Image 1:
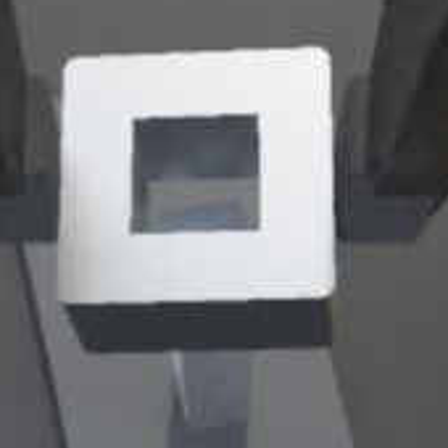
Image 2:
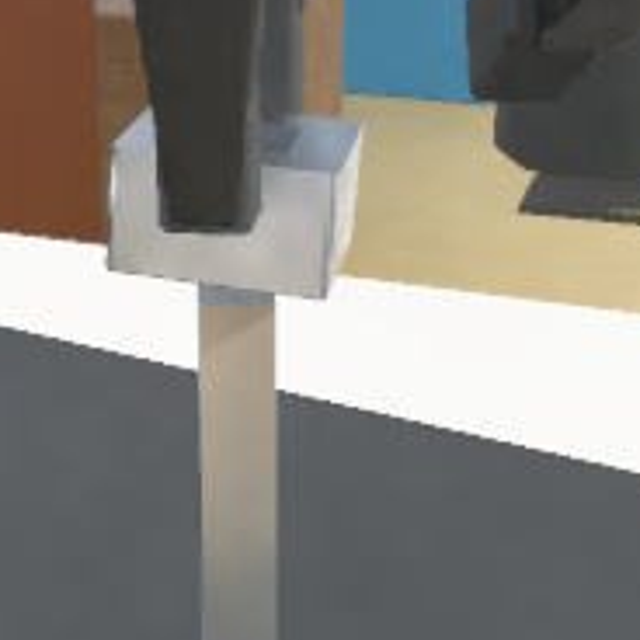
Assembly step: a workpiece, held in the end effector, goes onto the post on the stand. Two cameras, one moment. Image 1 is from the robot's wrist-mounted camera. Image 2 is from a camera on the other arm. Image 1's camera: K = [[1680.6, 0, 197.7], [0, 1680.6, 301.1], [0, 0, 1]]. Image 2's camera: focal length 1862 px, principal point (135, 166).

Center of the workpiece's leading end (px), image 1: (208, 234)
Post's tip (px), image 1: (207, 245)
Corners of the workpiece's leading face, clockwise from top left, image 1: (87, 126), (330, 117), (336, 349), (80, 355)
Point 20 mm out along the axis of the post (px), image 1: (205, 174)
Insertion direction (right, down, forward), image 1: [0.01, 0.28, 0.96]
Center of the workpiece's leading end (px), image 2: (232, 253)
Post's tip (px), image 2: (235, 289)
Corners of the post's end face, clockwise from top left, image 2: (196, 276), (270, 274), (276, 302), (199, 304)
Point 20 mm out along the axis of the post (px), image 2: (234, 121)
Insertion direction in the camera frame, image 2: [0.02, 0.95, 0.32]
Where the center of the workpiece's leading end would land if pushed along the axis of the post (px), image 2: (232, 289)
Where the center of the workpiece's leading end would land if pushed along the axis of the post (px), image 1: (208, 248)
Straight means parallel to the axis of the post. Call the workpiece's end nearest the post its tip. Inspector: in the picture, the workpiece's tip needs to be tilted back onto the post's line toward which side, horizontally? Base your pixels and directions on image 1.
Left
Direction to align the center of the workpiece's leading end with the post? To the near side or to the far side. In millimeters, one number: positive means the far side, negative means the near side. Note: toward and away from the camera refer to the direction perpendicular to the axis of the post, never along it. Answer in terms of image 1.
0.3
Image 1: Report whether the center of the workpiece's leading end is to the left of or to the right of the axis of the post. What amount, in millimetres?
Right, 0.1 mm
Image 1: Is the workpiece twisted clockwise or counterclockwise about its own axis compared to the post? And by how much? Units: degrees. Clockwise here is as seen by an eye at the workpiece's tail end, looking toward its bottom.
Clockwise, 13 deg
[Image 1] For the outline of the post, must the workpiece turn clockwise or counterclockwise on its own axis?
Counterclockwise
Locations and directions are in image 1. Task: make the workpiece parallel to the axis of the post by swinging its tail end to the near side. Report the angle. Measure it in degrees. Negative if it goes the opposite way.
5
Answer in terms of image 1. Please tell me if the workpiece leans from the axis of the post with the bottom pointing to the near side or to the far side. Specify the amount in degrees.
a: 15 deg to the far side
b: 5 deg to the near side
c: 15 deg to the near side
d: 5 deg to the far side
b
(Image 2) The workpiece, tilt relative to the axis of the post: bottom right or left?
Left
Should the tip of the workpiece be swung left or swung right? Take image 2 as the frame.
It should be swung right.
